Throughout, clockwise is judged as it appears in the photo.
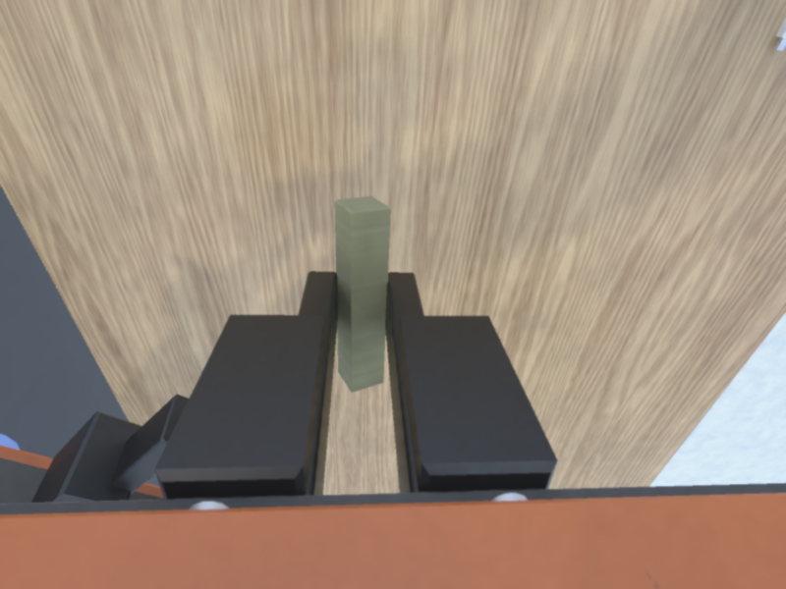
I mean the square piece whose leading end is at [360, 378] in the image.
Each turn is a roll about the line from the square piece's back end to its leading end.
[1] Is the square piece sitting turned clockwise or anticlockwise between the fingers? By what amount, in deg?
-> anticlockwise, 24°
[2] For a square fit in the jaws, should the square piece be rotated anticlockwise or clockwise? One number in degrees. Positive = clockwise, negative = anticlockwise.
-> 24
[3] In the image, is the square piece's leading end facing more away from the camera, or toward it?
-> away
